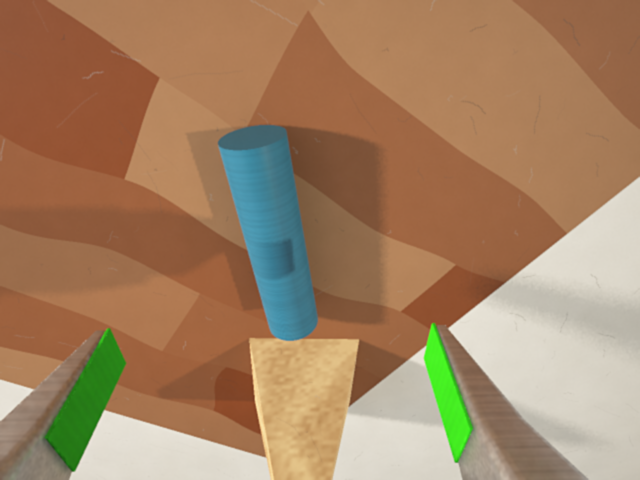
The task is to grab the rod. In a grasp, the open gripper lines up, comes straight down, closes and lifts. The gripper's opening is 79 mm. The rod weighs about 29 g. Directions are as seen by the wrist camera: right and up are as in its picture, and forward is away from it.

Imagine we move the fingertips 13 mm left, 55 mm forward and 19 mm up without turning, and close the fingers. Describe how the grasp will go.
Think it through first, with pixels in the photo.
Open fingertips: (159, 260) and (356, 257)
Their height above the table: 8 mm
Way in: clear.
The fingers overlap it by 14 mm from their tips.
Width at the pads: 21 mm
Once gripped, the pads press on it head-on.
Weight: about 29 g
Center of mass: (276, 244), 9 mm horizontally from the middle of where it's gripped
The pads can hold that.
Answer: It's held firmly, and lifts cleanly.
